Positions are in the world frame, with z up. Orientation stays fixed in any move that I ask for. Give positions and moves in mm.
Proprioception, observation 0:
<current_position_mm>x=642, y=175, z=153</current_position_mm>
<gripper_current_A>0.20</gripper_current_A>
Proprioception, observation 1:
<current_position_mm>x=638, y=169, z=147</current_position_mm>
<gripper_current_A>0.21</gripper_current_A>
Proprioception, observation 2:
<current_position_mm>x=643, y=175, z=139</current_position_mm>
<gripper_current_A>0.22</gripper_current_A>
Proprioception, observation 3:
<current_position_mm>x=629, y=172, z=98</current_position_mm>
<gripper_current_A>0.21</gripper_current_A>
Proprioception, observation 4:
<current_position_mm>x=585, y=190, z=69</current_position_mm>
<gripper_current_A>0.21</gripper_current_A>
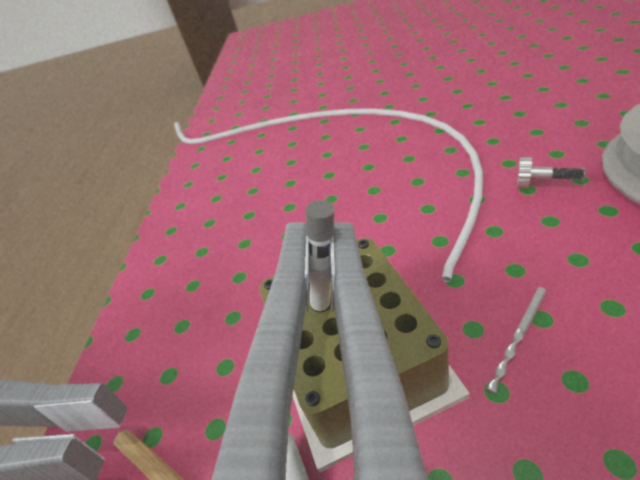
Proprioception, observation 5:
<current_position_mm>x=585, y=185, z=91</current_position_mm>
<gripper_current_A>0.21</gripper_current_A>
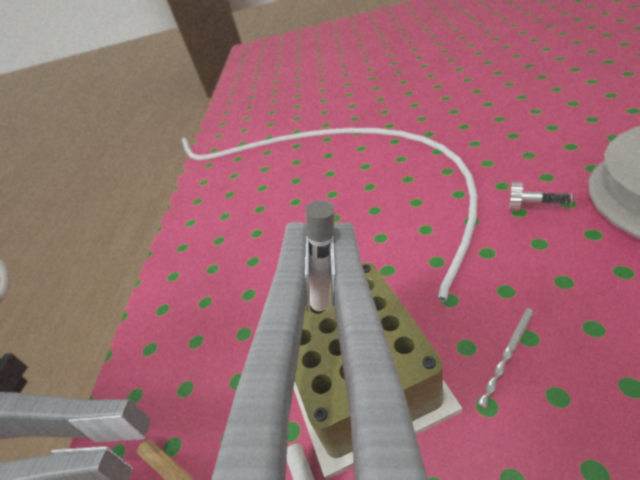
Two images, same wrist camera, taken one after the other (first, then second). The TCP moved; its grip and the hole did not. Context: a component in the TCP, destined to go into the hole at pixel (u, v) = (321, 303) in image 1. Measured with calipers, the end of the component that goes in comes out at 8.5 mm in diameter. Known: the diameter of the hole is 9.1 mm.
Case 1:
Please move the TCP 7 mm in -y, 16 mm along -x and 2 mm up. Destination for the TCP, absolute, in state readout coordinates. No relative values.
x=569, y=178, z=93
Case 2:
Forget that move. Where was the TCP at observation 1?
x=638, y=169, z=147
